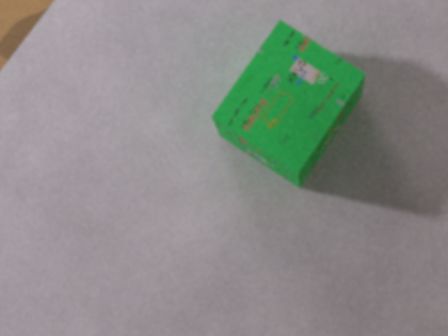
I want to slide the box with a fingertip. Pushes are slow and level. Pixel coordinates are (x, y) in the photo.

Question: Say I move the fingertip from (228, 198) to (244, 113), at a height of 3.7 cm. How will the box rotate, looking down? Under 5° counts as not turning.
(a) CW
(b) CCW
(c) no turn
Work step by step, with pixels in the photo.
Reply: In the photo, it goes mostly up.
The center of mass is at (290, 106). Projected to the push's height, it's at (289, 100).
The push's line passes left of the center of mass.
Pushing up, left of the center of mass, turns it clockwise.
Answer: a
